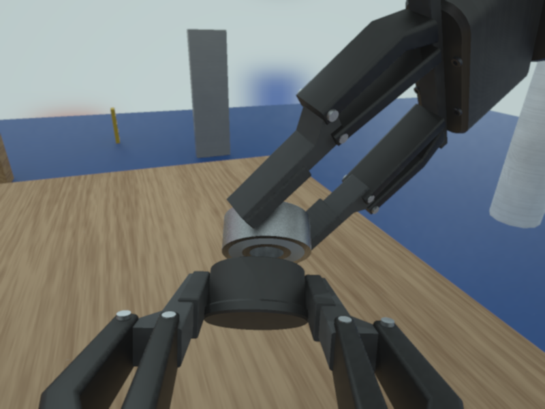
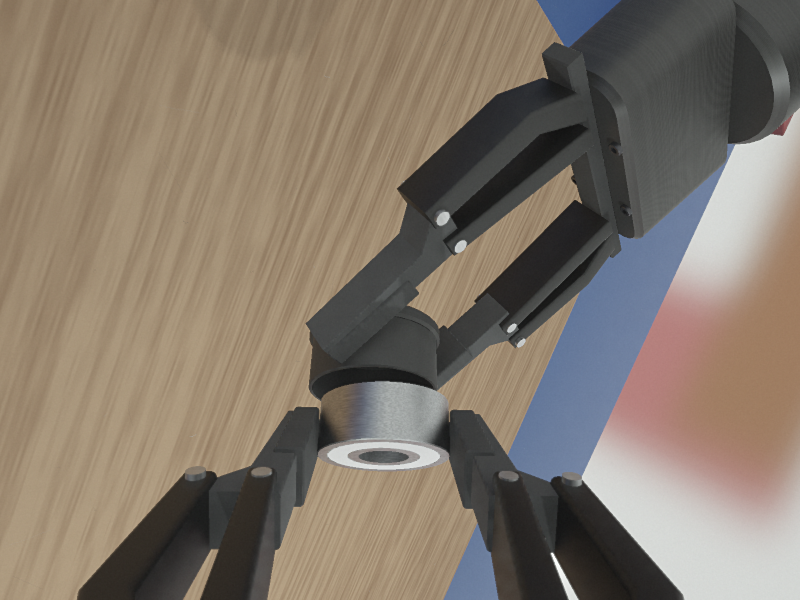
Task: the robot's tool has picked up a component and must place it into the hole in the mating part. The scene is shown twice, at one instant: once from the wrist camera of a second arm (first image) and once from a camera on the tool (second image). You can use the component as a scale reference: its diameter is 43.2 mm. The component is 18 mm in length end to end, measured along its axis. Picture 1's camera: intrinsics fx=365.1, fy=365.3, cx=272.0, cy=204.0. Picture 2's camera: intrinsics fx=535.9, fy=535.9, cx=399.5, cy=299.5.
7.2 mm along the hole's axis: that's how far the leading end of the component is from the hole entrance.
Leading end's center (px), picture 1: x=266, y=253
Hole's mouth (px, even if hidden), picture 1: x=257, y=271
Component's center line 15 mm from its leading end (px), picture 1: x=266, y=224
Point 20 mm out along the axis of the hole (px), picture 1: x=259, y=233
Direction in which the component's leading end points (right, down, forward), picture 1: [0.00, 0.88, -0.47]
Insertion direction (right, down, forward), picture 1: [-0.02, 0.89, -0.46]
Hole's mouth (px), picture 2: x=373, y=391
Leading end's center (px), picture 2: x=384, y=404
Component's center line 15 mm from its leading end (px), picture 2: x=383, y=448
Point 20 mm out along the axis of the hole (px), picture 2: x=371, y=447
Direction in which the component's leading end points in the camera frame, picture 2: [0.01, -0.87, 0.50]
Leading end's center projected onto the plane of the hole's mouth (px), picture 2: x=385, y=384
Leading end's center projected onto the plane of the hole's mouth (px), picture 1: x=266, y=267
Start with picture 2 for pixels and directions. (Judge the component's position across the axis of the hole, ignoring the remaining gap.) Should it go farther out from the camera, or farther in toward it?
Farther out from the camera, 7 mm.
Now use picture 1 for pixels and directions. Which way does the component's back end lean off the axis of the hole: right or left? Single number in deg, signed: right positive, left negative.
-1
